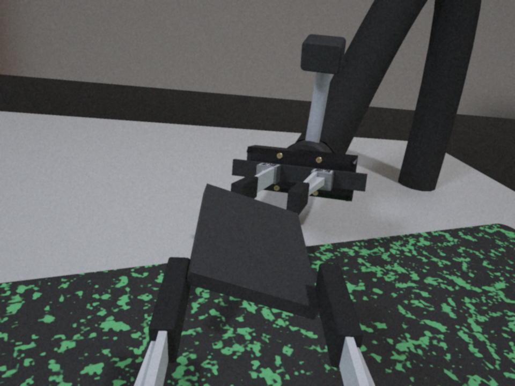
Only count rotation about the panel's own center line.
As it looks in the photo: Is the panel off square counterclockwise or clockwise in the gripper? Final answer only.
Clockwise
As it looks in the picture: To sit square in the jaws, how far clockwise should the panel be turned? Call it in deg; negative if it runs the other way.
-17.5
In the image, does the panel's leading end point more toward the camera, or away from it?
Away
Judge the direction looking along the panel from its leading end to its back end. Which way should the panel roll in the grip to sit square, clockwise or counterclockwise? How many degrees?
Clockwise, 17.5°
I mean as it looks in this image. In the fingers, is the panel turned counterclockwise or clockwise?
Clockwise
